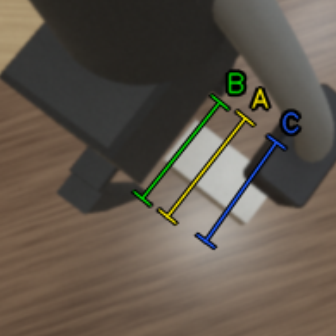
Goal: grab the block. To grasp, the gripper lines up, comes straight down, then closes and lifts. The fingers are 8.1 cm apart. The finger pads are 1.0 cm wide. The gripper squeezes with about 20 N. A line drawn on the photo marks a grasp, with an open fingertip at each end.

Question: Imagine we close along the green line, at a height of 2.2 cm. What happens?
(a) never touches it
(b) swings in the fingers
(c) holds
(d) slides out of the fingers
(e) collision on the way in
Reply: c
